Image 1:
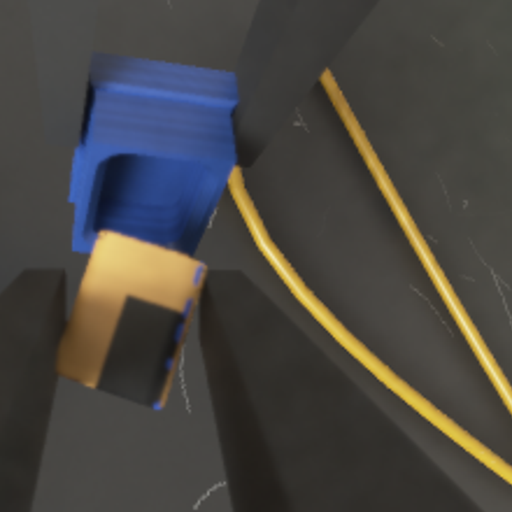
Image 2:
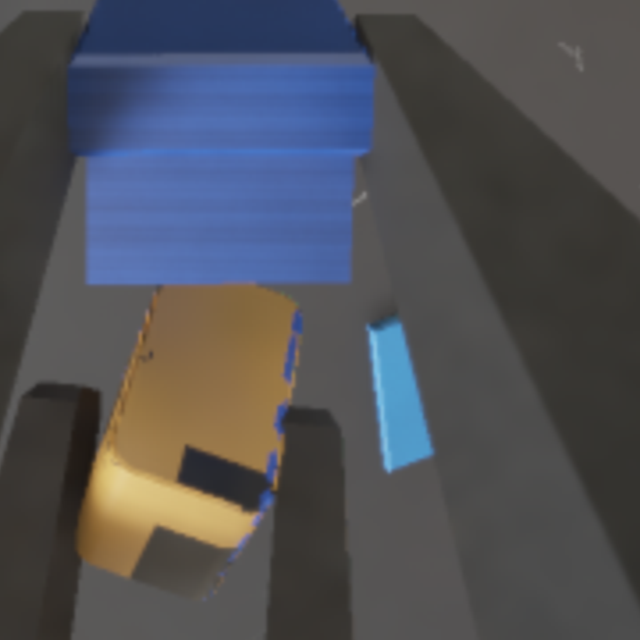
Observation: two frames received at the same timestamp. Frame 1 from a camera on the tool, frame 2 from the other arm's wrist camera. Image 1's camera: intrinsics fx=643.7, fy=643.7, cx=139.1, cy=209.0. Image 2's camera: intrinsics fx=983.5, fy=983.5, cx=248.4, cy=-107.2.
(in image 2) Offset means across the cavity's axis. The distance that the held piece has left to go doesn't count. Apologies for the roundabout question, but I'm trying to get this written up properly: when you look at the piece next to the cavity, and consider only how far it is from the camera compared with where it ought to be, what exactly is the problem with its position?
It's too close to the camera

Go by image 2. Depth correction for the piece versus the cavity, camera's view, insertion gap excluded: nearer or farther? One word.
farther

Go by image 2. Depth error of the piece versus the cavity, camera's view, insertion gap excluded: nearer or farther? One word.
nearer

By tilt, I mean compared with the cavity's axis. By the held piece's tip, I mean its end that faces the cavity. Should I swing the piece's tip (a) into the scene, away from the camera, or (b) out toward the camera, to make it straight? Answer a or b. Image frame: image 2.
a

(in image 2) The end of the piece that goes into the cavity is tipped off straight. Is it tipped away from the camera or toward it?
toward

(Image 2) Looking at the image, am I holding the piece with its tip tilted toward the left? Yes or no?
No

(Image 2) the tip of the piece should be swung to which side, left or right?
left
